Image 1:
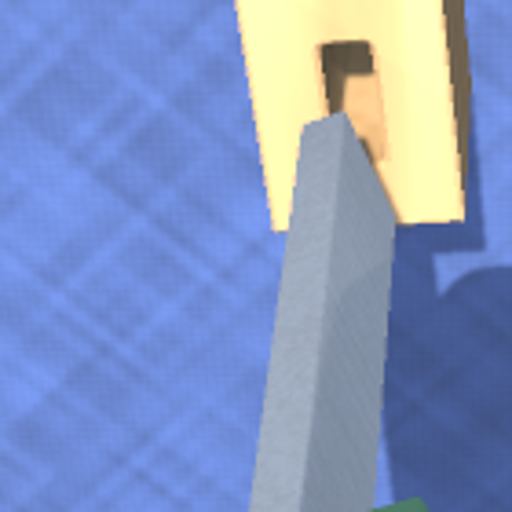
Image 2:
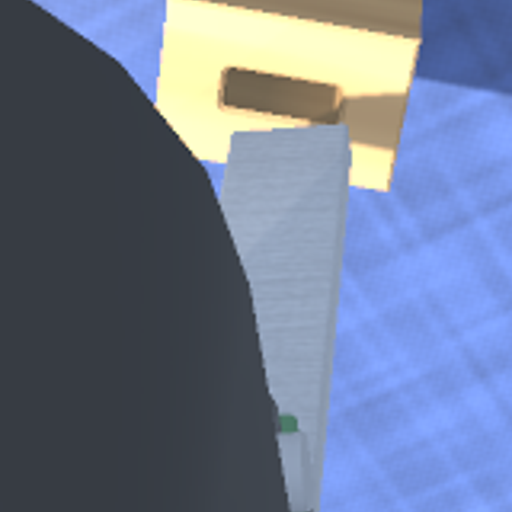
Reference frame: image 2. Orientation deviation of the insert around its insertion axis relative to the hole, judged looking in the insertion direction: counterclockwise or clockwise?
counterclockwise
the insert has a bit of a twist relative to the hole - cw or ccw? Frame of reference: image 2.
ccw
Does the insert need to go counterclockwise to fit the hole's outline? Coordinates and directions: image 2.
No
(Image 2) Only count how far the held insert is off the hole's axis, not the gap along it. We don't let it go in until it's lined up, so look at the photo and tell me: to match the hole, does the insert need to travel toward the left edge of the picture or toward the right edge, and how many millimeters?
Toward the left edge, 1 mm
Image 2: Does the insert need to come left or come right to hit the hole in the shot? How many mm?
Left, 1 mm
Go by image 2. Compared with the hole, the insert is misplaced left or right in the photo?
Right
